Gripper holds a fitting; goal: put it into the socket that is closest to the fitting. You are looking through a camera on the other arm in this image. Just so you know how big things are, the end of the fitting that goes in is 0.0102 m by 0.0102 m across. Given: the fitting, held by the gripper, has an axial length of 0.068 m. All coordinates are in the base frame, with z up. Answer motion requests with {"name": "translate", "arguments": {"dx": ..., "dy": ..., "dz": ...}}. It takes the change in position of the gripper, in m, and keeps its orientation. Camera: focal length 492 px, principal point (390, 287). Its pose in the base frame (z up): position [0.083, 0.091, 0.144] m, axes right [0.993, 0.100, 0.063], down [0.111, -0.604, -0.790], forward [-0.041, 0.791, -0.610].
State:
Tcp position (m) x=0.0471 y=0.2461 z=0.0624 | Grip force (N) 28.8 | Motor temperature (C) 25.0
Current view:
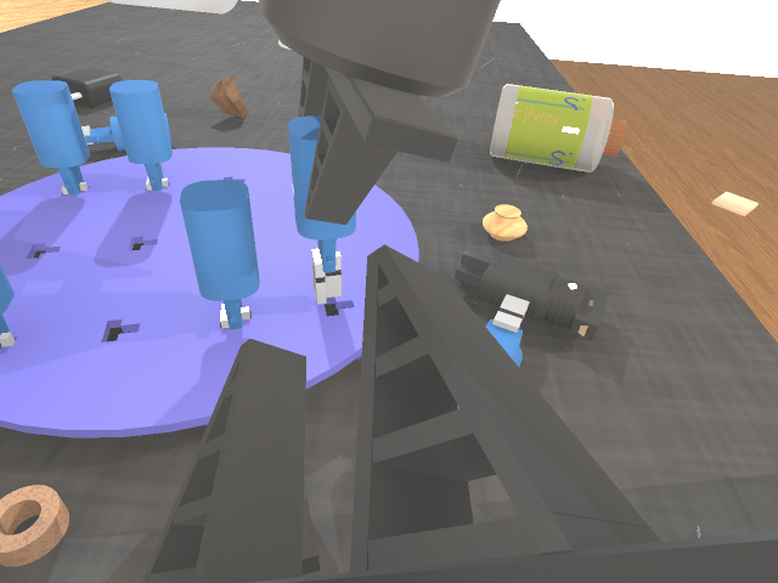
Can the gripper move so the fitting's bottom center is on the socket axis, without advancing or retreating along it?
{"name": "translate", "arguments": {"dx": 0.0046, "dy": -0.0011, "dz": 0.0000}}
